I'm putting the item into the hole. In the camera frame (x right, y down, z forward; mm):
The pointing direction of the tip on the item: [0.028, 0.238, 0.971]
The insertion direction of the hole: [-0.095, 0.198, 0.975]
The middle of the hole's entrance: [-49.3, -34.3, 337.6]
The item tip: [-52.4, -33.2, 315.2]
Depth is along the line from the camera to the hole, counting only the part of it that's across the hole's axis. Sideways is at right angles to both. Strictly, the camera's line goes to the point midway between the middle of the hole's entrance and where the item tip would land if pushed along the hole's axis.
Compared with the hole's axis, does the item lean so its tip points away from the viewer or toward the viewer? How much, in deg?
toward, 4°
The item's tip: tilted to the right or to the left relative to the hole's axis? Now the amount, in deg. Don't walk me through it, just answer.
right, 6°
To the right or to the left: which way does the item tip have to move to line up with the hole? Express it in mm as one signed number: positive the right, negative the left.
6.2
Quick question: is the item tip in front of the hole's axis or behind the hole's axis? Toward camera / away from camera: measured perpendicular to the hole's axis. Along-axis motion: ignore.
in front
